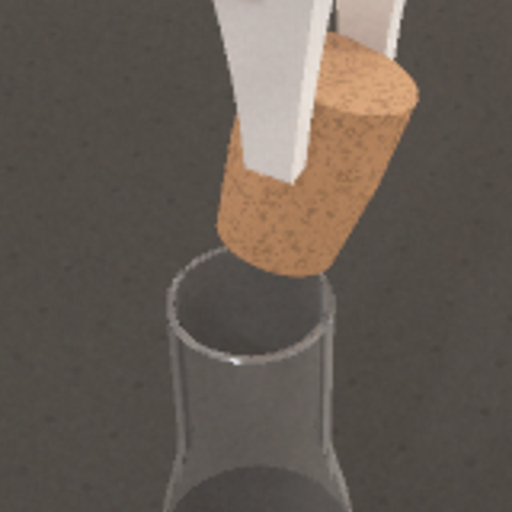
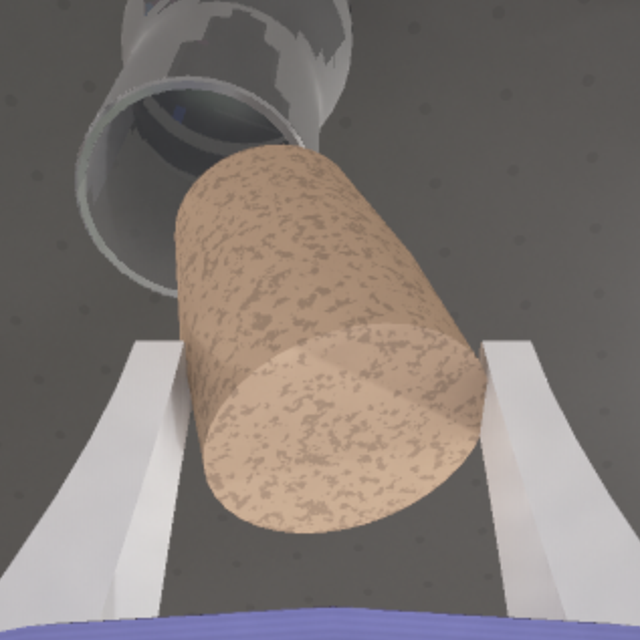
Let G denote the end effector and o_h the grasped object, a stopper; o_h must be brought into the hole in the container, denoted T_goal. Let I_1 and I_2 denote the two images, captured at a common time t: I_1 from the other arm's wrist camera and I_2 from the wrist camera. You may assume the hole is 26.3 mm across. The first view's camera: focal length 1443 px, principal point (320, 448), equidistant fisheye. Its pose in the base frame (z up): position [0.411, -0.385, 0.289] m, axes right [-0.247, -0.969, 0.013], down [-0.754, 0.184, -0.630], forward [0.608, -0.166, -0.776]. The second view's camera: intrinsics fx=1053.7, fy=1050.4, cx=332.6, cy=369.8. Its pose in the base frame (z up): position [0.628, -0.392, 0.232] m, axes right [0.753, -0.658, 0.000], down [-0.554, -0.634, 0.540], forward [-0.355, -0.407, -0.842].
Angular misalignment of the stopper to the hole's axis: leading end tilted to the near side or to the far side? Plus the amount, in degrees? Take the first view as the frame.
Near side, 9°

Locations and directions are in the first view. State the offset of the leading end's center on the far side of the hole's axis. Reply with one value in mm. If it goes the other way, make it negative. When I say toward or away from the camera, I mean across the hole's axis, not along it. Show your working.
The first view: leading end at (276, 238), hole at (250, 299)
The second view: leading end at (267, 225), hole at (196, 196)
Let g be the gap along the axis, d the offset away from the first view's camera, and s the offset to the right in the first view
s ≈ 4.7 mm
In the first view it looks 10.4 mm out along the axis: 0.71 g + 0.71 d - 0.01 s = 10.4
In the second view it looks 0.8 mm out along the axis: 0.41 g - 0.67 d + 0.62 s = 0.8
Solving: g = 7.2 mm, d = 7.5 mm
=> +7.5

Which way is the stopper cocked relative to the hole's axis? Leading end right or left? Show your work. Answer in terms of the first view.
Leading end at (276, 238)
30 mm back along its center line: (329, 89)
If it were straight, that would be at (274, 98)
The difference has a component of 56.2 px right
At about 6.31 px/mm, that's 56.2 / 6.31 = 8.9 mm
Its tail end leans asin(8.9 / 30) = 17° that way, so its leading end points left
=> Left
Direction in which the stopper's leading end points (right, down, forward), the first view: [-0.30, 0.71, 0.63]
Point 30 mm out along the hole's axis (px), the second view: (161, 322)
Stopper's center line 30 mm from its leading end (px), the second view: (339, 408)
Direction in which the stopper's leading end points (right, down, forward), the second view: [-0.27, -0.67, 0.69]
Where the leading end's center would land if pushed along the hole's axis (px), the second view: (270, 200)
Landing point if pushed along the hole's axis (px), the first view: (276, 268)
